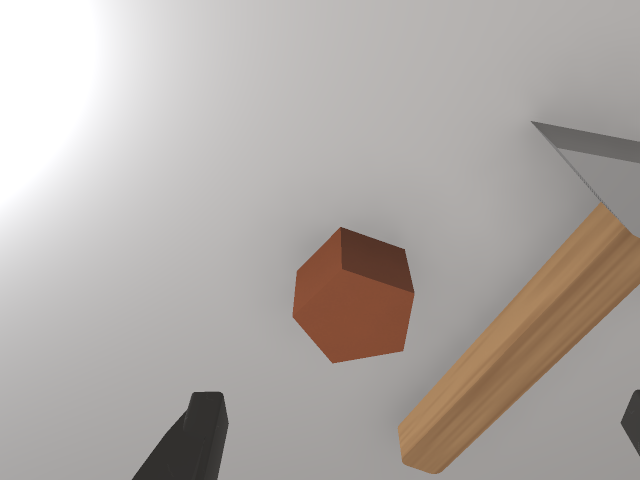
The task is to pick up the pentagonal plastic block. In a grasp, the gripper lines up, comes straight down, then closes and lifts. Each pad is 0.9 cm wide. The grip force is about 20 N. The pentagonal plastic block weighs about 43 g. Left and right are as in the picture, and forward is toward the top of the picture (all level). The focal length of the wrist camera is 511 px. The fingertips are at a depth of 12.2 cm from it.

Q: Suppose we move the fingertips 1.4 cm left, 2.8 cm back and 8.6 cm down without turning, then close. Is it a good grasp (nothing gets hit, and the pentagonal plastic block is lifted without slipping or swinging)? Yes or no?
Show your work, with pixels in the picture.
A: Open fingertips: (236, 285) and (467, 282)
Their height above the table: 1.6 cm
Way in: clear.
The fingers overlap it by 1.5 cm from their tips.
Width at the pads: 4.6 cm
Once gripped, the pads press on it head-on.
Weight: about 43 g
Center of mass: (355, 296), 0.7 cm horizontally from the middle of where it's gripped
The pads can hold that.
Answer: Yes
